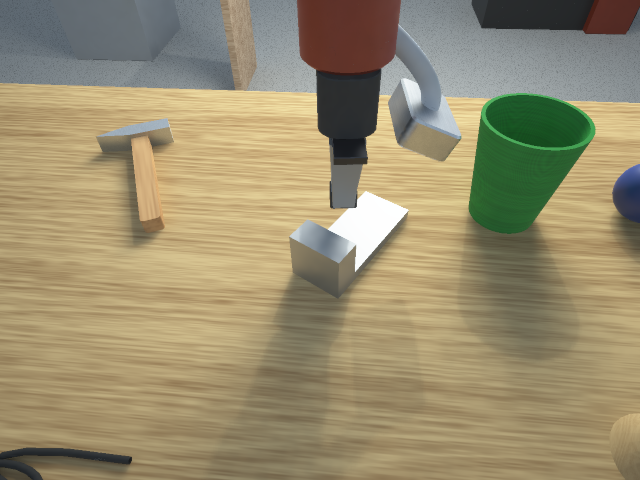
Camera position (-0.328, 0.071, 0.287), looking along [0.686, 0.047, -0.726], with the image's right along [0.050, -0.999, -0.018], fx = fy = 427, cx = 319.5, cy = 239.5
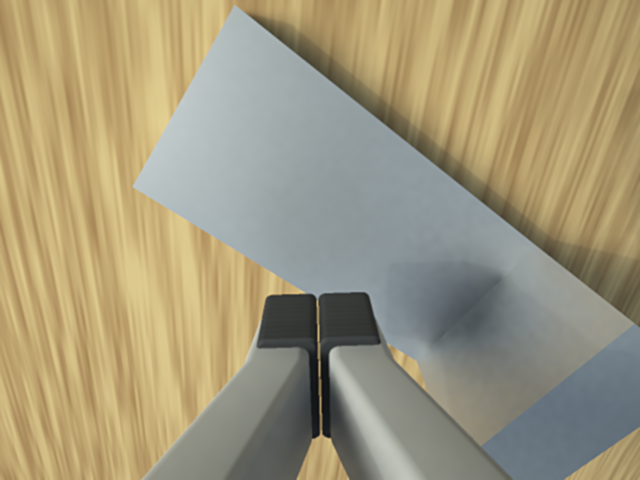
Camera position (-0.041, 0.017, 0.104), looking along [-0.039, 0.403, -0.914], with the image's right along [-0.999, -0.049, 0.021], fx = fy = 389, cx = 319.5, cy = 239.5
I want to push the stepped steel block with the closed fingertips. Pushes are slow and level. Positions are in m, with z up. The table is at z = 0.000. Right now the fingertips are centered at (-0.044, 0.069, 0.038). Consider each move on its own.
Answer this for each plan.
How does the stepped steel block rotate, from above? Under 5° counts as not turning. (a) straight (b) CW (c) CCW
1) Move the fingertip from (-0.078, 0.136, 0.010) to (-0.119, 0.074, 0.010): c
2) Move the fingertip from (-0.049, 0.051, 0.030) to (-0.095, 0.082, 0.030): a
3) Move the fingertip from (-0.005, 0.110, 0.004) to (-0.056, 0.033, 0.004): b
